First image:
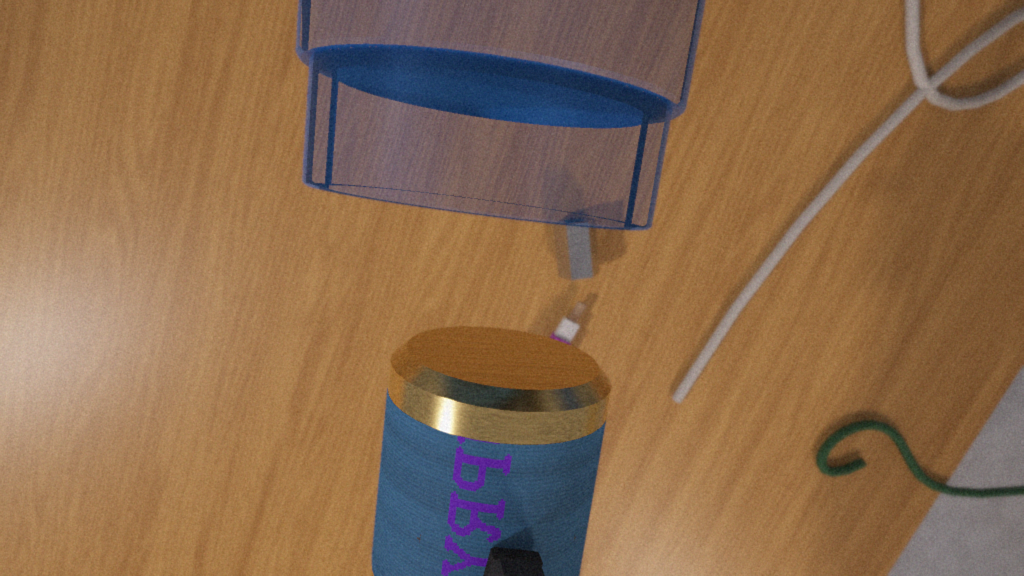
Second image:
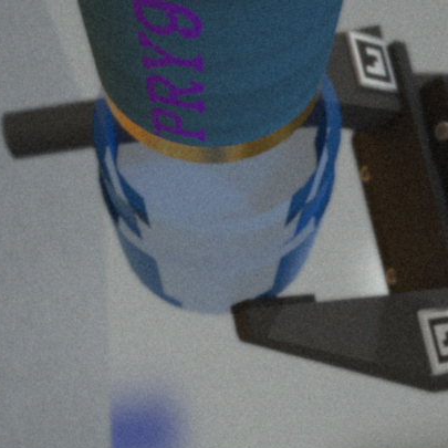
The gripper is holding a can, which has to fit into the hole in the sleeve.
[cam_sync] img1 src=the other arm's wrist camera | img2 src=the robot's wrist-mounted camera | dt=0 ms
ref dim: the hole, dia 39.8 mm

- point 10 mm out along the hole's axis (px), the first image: (472, 278)
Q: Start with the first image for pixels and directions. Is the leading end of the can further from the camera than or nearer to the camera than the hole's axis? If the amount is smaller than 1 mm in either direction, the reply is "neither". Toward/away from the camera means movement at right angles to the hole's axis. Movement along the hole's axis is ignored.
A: further
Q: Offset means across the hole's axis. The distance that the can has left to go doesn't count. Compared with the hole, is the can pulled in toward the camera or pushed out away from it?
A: Pushed out
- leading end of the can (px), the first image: (503, 353)
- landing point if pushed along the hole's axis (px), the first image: (522, 209)
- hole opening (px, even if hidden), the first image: (481, 205)
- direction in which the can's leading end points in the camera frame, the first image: [0.13, -0.97, -0.18]
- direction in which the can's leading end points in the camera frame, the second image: [0.00, 0.27, 0.96]
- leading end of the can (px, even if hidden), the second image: (211, 73)
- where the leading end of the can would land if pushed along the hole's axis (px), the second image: (212, 149)
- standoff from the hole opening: 20.6 mm
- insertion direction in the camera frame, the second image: [0.00, 0.27, 0.96]
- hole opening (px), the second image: (216, 120)
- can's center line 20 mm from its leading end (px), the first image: (486, 479)
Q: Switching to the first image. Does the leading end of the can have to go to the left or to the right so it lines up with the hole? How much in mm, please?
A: 5.7 mm left
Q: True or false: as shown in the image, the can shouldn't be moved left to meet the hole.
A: False
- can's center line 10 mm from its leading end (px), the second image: (211, 22)
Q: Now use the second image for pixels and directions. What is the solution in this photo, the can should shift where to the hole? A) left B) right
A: B
